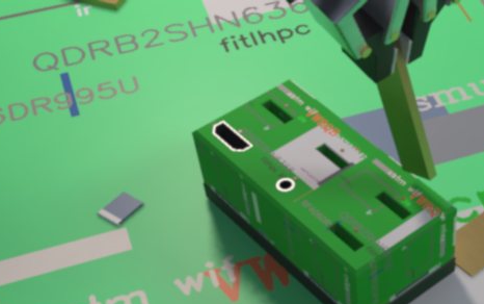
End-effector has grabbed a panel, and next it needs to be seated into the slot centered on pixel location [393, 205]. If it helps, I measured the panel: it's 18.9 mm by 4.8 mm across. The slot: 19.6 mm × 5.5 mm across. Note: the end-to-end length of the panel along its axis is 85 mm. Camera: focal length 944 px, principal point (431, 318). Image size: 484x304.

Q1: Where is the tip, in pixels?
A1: (419, 173)
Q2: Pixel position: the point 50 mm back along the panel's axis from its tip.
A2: (392, 81)
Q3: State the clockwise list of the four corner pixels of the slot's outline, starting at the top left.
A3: (375, 197), (384, 191), (411, 213), (402, 219)
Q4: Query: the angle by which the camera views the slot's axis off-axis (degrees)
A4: 44°
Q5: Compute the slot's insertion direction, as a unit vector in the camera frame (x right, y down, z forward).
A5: [-0.02, 0.61, 0.80]
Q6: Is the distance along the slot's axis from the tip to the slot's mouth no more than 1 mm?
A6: no
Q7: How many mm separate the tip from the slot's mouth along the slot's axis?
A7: 8.4 mm
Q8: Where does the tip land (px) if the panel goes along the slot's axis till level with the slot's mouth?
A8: (419, 185)
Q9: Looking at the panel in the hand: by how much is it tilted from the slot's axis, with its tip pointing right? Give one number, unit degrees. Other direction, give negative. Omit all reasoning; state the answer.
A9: 14
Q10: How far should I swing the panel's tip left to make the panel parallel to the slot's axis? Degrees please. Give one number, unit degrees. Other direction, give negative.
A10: 14
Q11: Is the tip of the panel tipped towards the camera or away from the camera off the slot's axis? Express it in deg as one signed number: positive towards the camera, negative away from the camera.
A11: 10
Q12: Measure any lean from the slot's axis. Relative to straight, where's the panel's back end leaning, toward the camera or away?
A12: It's leaning away from the camera.
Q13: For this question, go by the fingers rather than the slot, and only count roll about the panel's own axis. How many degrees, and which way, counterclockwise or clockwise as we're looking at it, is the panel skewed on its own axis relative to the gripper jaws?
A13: 4 degrees counterclockwise
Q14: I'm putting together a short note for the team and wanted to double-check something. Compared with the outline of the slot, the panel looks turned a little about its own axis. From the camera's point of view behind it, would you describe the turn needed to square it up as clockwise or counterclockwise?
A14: Clockwise
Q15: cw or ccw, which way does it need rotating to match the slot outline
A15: cw
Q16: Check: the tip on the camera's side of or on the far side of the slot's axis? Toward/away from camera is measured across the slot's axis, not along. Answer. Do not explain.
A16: far side
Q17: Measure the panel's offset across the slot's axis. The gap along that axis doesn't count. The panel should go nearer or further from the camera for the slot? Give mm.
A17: Nearer, 13.0 mm.
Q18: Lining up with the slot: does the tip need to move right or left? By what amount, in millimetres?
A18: left, 12.7 mm
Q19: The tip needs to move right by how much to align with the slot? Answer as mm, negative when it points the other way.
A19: -12.7
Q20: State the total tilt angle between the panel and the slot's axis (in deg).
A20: 17°
